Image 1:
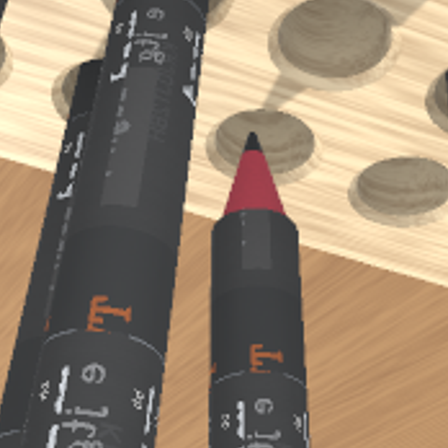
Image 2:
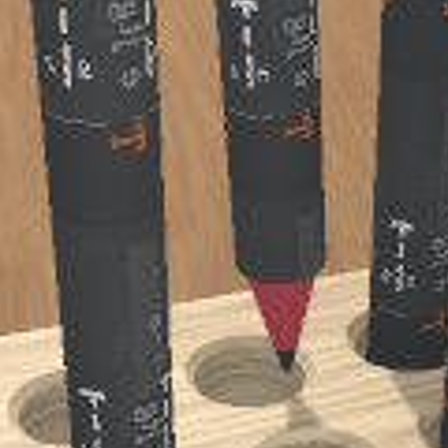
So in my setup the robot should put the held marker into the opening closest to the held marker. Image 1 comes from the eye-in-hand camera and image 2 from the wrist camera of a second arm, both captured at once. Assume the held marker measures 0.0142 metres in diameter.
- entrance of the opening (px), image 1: (264,149)
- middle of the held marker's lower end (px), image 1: (252,134)
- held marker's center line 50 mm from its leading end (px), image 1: (258,400)
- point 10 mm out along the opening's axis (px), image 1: (261,193)
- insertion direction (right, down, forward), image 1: [0.08, -0.75, 0.66]
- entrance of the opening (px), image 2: (249,369)
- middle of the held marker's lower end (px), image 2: (286,369)
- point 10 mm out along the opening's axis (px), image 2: (249,318)
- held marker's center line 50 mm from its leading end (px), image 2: (271,89)
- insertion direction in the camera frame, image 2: [-0.05, 0.83, 0.55]
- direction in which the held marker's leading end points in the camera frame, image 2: [0.00, 0.81, 0.59]
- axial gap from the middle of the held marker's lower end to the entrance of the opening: 2.4 mm
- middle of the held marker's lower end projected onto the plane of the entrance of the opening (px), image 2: (286,381)
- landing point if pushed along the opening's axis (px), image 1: (253,124)
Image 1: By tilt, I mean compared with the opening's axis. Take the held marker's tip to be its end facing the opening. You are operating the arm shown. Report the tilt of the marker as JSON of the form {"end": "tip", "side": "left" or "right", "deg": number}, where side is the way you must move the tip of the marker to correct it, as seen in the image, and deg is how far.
{"end": "tip", "side": "right", "deg": 4.0}
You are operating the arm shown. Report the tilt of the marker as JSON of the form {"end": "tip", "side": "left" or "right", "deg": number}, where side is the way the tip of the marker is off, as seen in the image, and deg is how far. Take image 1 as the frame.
{"end": "tip", "side": "left", "deg": 4.0}
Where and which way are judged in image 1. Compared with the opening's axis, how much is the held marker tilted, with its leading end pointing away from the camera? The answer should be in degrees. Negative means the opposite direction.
0.0
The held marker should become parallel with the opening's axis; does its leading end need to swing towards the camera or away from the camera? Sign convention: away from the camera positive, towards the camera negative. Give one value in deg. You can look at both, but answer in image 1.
0.0
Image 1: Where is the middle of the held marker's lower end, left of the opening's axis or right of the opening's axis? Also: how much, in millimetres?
left, 2.3 mm
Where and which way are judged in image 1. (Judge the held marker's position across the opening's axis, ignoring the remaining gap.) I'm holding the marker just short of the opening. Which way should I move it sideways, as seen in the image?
Right.
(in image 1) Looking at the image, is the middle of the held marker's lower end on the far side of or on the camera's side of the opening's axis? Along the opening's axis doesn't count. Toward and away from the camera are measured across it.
camera's side
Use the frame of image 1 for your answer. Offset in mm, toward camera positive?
6.7 mm
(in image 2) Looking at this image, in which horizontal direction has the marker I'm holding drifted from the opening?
To the right.
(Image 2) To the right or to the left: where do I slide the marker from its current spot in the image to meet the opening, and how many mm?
To the left, 6.1 mm
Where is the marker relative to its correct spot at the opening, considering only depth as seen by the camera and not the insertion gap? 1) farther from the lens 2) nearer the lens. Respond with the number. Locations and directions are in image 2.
2
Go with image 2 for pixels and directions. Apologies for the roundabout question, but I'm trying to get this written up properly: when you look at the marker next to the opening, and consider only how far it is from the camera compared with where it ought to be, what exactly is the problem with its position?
It's too close to the camera
